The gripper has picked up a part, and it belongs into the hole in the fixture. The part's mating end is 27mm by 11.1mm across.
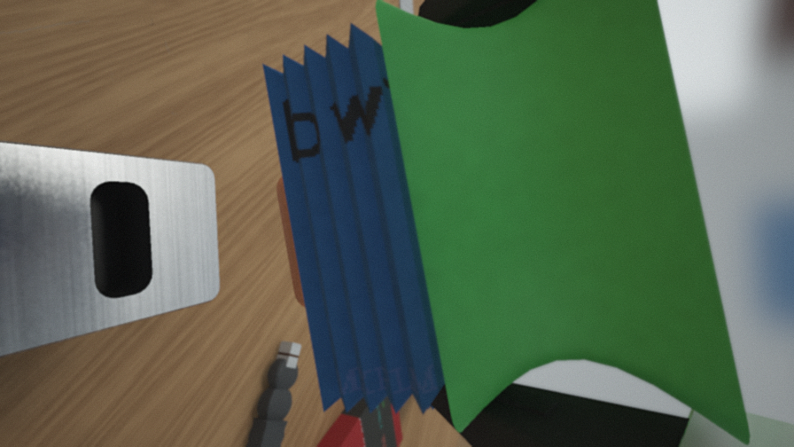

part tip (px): (303, 240)
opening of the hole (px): (123, 239)
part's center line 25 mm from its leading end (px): (420, 216)
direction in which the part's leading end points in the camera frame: [-0.90, 0.18, 0.41]
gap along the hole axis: 5.82 cm
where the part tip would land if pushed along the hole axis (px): (123, 239)
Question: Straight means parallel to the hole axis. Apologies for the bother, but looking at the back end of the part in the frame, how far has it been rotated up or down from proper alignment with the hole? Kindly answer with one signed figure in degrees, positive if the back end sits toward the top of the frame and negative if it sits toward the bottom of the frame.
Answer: +10°
